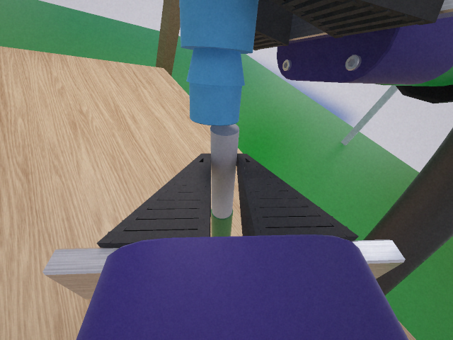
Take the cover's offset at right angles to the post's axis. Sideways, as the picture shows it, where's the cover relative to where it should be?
Too far left
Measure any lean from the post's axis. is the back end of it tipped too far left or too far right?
right
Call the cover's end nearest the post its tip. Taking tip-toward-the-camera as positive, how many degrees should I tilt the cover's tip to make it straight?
-12.9 degrees
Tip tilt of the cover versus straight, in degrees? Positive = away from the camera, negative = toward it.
-12.9°
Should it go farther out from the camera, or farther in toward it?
Farther out from the camera, 2 mm.
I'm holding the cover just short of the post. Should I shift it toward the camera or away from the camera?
I should shift it away from the camera.
